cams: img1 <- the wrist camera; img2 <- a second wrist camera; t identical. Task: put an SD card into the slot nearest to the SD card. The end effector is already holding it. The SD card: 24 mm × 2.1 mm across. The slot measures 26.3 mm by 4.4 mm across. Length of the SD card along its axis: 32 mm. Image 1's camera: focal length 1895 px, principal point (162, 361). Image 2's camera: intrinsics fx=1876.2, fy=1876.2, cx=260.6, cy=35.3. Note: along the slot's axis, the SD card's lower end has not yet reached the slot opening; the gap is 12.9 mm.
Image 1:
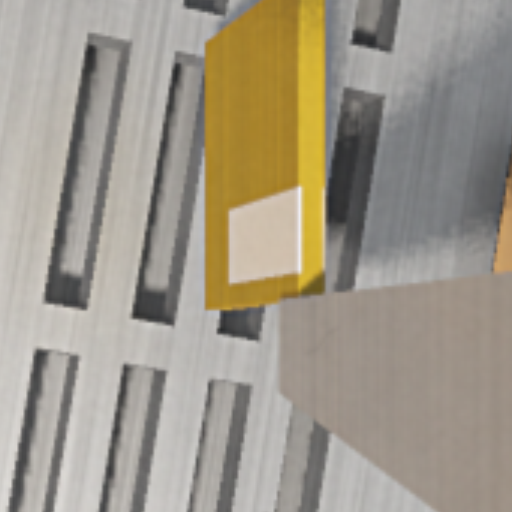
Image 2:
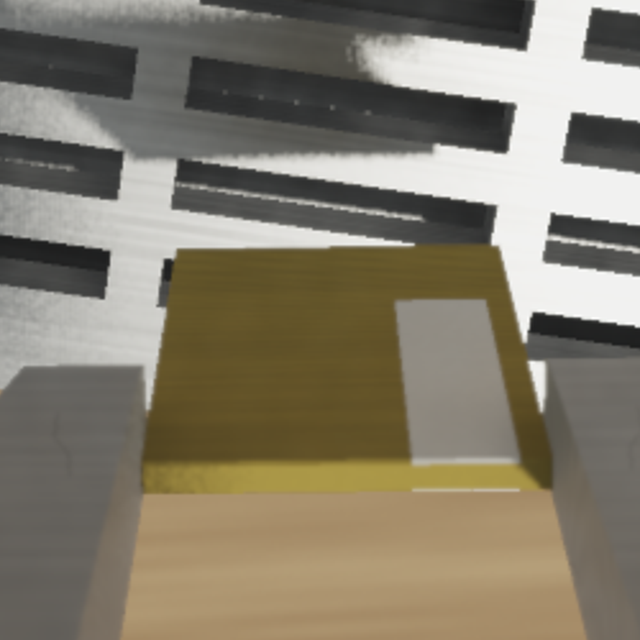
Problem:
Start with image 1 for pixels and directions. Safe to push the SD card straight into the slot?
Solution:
Not yet. Twist the SD card 10° clockwise, as seen from its tail end. Then slide it straight in.
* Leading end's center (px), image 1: (215, 176)
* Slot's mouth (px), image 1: (174, 188)
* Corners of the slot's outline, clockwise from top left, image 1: (175, 50), (218, 59), (174, 326), (130, 318)
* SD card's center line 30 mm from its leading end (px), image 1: (305, 138)
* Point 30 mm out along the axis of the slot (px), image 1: (261, 155)
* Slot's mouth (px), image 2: (334, 206)
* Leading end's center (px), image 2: (337, 258)
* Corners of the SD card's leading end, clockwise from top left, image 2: (176, 247), (499, 242), (499, 268), (177, 273)
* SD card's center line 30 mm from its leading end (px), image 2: (345, 460)
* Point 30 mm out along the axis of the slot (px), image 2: (340, 363)
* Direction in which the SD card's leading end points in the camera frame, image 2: [0.02, -0.29, 0.96]
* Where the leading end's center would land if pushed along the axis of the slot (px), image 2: (335, 199)
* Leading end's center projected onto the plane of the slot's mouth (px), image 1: (181, 189)
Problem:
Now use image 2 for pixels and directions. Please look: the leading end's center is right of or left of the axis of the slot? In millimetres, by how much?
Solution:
Right, 0.1 mm
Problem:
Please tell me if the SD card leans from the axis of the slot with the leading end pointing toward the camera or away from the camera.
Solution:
Toward
